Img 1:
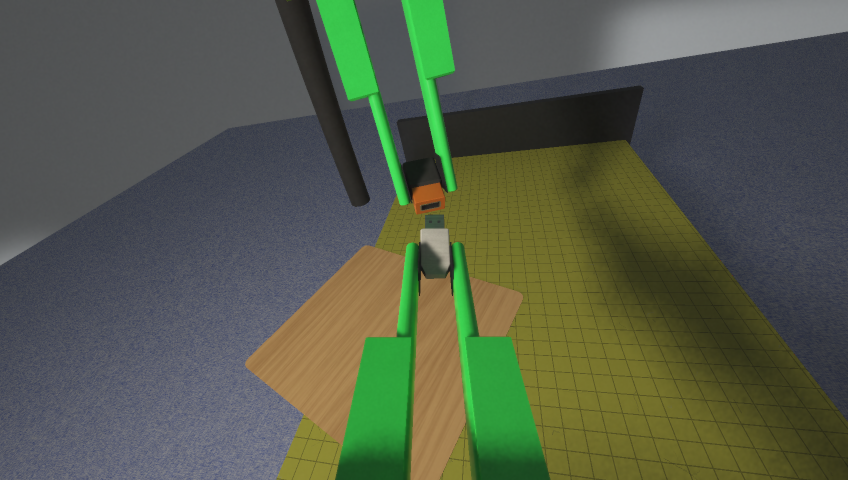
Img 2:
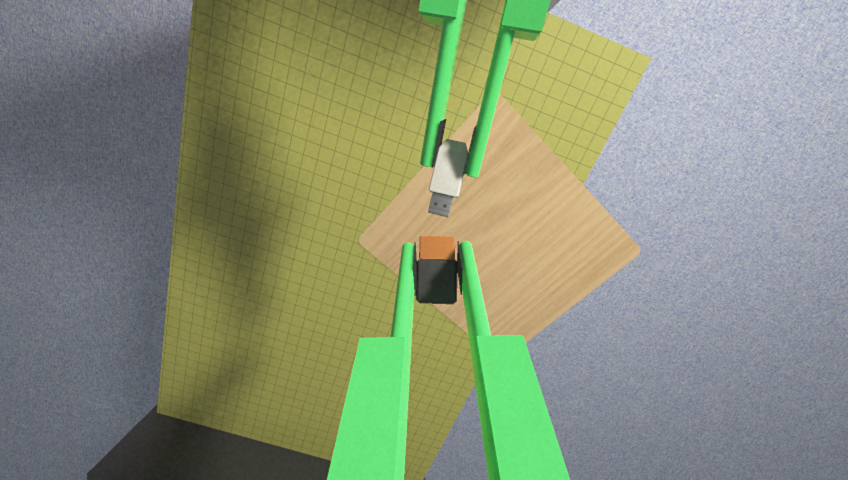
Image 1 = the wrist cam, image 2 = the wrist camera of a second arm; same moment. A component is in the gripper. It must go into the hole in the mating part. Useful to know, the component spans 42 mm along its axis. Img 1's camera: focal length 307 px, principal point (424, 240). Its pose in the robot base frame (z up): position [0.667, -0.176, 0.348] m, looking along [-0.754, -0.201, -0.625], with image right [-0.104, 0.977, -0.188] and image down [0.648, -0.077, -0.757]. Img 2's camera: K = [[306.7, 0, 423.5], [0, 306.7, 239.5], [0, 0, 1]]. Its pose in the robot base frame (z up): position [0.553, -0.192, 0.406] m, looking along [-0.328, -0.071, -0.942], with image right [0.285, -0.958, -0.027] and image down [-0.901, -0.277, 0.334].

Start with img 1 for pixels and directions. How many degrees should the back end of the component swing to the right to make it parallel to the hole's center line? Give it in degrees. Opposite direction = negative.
12.6
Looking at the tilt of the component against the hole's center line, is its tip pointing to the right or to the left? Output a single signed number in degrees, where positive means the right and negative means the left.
12.6
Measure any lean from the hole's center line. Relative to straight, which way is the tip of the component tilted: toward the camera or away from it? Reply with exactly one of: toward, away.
away
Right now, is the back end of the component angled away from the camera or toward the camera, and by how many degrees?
Toward the camera, 4.0 degrees
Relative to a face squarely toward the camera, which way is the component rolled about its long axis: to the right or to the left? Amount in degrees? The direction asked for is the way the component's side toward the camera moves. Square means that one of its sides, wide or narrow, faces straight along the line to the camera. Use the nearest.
0.7° right
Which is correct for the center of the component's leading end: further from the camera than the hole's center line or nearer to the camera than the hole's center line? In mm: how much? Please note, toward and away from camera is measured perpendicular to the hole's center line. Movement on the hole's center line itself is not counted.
4 mm nearer
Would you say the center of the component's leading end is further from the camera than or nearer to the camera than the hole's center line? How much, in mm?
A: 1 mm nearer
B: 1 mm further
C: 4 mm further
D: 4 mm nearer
D
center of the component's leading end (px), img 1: (434, 216)
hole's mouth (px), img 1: (430, 206)
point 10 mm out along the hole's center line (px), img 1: (434, 217)
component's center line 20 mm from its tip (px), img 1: (435, 242)
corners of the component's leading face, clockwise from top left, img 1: (425, 214), (444, 214), (443, 218), (425, 218)
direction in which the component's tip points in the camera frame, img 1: [0.00, -0.83, 0.56]
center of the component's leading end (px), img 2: (438, 215)
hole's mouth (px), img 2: (437, 236)
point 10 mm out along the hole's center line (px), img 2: (438, 219)
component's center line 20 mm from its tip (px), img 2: (446, 180)
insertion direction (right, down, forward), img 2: [-0.02, 1.00, 0.00]
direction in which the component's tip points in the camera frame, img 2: [-0.24, 0.97, 0.05]
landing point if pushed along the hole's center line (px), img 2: (437, 236)
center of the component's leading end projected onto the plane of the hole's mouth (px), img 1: (430, 202)
